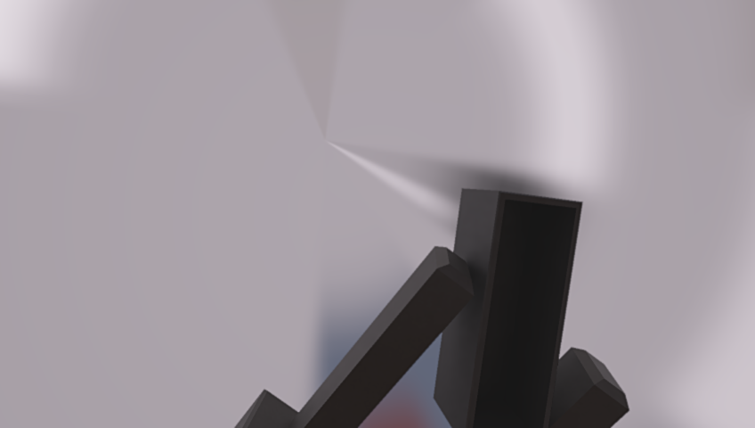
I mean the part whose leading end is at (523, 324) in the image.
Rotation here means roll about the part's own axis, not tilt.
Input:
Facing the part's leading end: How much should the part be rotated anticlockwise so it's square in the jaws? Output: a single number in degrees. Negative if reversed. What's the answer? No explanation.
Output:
-29.6
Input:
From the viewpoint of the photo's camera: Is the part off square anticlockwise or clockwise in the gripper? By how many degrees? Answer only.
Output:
anticlockwise, 29.6°
